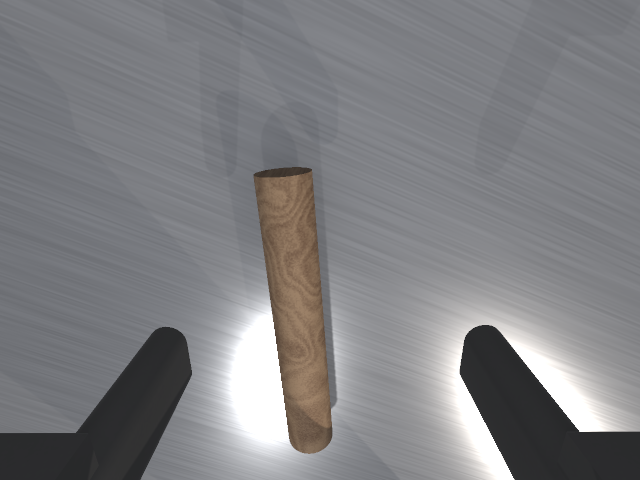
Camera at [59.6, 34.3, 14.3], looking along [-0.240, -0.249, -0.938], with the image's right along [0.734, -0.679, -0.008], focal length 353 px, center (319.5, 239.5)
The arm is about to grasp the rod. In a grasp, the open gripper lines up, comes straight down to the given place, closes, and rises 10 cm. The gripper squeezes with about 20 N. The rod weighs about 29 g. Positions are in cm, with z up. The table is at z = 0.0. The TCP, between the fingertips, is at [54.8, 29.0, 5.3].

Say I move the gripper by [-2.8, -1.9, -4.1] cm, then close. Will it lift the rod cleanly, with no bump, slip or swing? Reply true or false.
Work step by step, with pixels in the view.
Open fingertips: [214, 355] and [400, 354]
Their height above the table: 1.2 cm
Way in: clear.
The fingers overlap it by 1.0 cm from their tips.
Width at the pads: 2.2 cm
Once gripped, the pads press on it about 5° from head-on.
Weight: about 29 g
Center of mass: [298, 322], 1.7 cm horizontally from the middle of where it's gripped
The pads can hold that.
Answer: true

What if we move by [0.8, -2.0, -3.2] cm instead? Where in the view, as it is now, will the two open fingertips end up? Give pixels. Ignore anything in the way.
[268, 322] and [477, 321]

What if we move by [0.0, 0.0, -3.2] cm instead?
[218, 302] and [431, 301]
